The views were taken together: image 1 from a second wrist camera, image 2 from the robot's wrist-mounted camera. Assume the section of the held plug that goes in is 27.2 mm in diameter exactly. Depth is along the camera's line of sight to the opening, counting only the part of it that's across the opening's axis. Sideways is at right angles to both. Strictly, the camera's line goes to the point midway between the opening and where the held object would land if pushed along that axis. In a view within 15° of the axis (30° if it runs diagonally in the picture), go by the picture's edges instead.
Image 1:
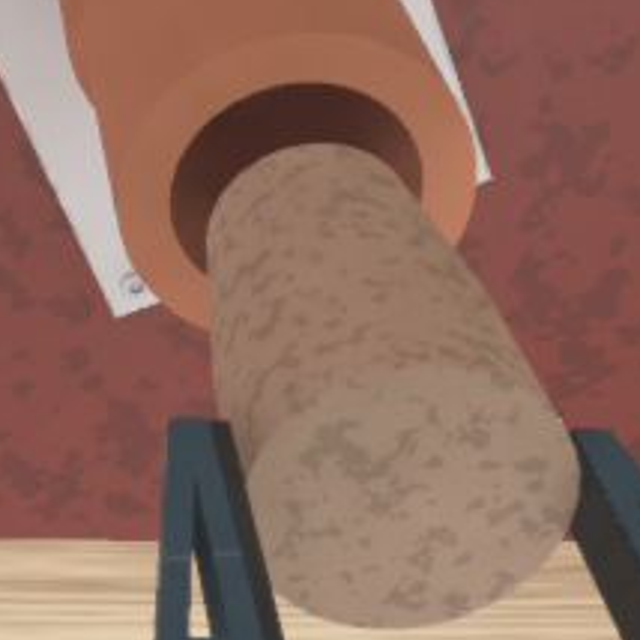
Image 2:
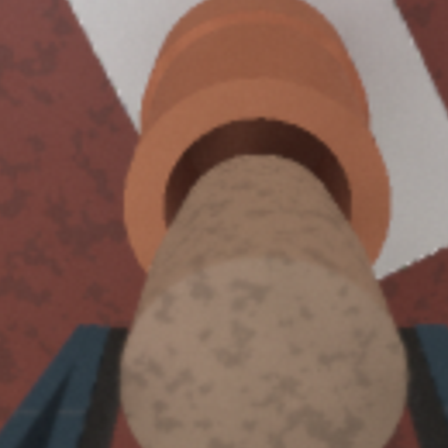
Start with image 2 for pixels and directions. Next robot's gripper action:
It's lined up and straight, so slide it straight in.
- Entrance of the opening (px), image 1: (295, 195)
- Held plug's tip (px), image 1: (309, 233)
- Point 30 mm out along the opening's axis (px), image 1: (352, 351)
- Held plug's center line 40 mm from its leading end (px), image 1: (396, 469)
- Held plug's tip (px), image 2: (258, 228)
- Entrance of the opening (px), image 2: (257, 208)
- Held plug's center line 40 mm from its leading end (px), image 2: (263, 366)
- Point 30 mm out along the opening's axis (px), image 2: (261, 294)
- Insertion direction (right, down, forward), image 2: [0.00, -0.15, 0.99]
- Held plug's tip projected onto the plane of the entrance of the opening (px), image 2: (257, 208)
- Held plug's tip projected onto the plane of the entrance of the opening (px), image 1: (295, 195)
